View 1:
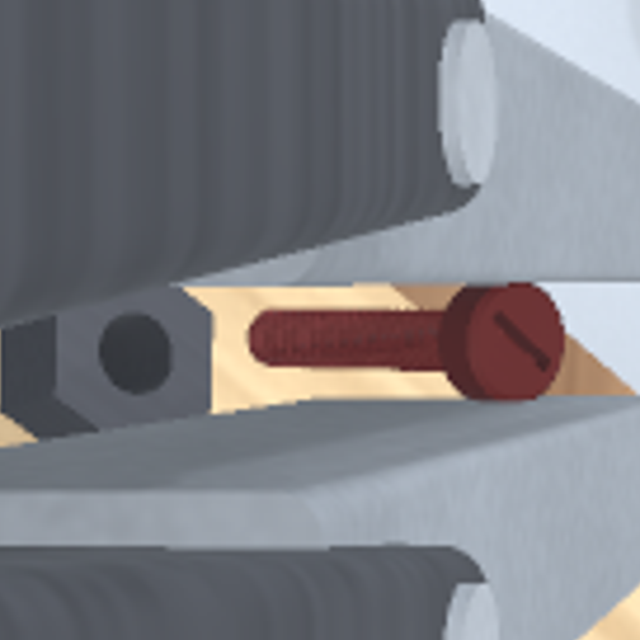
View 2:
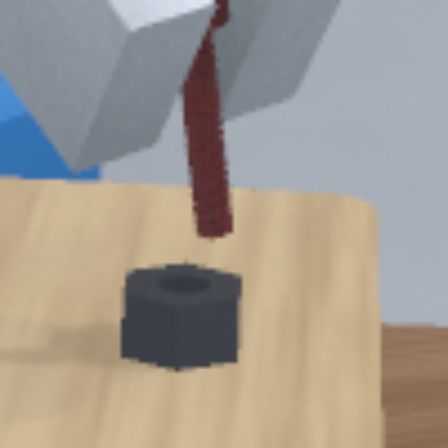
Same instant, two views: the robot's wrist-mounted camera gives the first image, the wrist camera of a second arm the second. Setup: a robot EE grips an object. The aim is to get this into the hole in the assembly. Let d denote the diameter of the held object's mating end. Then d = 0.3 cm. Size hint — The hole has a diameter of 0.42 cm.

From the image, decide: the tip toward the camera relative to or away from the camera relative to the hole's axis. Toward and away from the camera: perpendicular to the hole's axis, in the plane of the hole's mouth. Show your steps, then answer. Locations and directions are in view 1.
View 1: tip at x=270, y=337, hole at x=136, y=353
View 2: tip at x=214, y=231, hole at x=183, y=284
Let g be the gap along the axis, d the offset away from view 1's camera, and s the offset downward in view 1
s ≈ 1.0 mm
In view 1 it looks 6.5 mm out along the axis: 0.55 g + 0.84 d - 0.01 s = 6.5
In view 2 it looks 4.1 mm out along the axis: 0.94 g - 0.23 d - 0.24 s = 4.1
Solving: g = 5.6 mm, d = 4.1 mm
Final answer: Away

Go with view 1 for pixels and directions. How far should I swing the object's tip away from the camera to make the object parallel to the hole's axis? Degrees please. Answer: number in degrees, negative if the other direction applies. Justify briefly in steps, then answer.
Tip at x=270, y=337
10 mm back along its center line: x=392, y=339
If it were straight, that would be at x=392, y=305
The difference has a component of 7.0 px toward the camera
At about 16.74 px/mm, that's 7.0 / 16.74 = 0.4 mm
Its rear end leans asin(0.4 / 10) = 2° that way, so its tip points away from the camera
Final answer: -2

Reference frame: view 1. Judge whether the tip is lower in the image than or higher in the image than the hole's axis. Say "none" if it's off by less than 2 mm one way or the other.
none

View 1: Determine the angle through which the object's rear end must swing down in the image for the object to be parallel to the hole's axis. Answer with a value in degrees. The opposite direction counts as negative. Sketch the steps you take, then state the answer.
Tip at x=270, y=337
10 mm back along its center line: x=392, y=339
If it were straight, that would be at x=392, y=305
The difference has a component of 32.8 px down in the image
At about 21.04 px/mm, that's 32.8 / 21.04 = 1.6 mm
Its rear end leans asin(1.6 / 10) = 9° that way, so its tip points up in the image
Final answer: -9
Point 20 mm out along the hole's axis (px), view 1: x=378, y=288
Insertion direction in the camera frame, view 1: [-0.73, 0.18, 0.67]
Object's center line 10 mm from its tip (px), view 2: x=201, y=110
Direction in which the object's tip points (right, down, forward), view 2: [0.06, 0.93, 0.37]
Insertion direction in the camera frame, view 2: [-0.07, 0.96, 0.28]
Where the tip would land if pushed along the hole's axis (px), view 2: x=212, y=300
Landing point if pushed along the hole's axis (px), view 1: x=207, y=354

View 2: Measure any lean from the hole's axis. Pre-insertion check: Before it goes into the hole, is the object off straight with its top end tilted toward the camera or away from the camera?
Its top end is tilted 5° toward the camera.

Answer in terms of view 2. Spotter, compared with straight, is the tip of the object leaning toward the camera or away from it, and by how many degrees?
Away from the camera, 5°
